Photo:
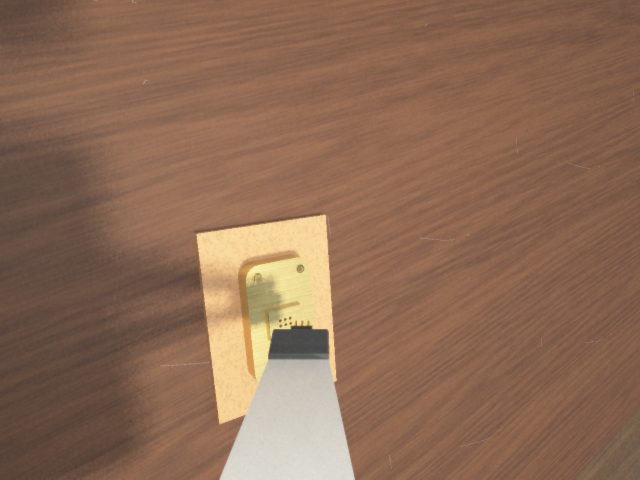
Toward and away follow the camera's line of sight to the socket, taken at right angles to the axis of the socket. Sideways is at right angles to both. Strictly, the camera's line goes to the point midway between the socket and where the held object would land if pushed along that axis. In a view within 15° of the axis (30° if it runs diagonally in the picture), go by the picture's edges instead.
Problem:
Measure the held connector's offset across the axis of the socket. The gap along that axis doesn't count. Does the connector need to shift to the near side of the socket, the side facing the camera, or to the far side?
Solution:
far
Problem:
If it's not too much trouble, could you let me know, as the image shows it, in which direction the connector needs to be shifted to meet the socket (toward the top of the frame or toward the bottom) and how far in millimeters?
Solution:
Toward the bottom of the frame, 3.0 mm
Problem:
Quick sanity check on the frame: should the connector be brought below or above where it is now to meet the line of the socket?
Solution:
Below
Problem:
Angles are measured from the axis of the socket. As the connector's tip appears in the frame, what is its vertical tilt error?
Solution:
Tip tilted up
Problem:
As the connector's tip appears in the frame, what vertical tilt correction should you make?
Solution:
Tip tilted down
